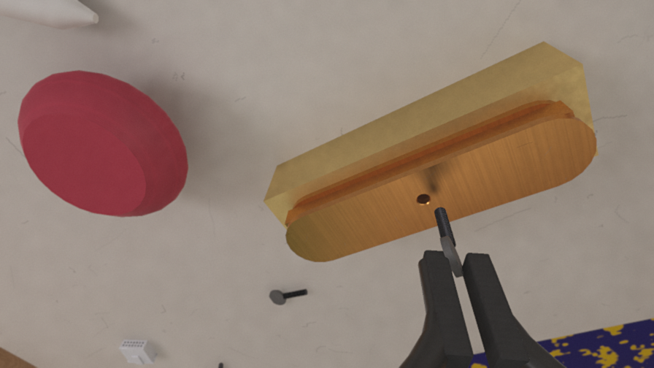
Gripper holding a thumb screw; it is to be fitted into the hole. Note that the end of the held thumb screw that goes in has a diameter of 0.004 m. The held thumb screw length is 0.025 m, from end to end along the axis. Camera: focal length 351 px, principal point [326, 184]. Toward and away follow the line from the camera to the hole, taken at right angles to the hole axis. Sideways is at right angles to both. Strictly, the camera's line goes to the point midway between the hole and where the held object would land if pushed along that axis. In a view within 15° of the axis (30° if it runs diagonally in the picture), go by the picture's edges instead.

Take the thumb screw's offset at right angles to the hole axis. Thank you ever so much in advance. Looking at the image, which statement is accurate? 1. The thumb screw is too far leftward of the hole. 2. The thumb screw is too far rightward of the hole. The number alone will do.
2
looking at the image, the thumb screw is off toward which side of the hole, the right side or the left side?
the right side
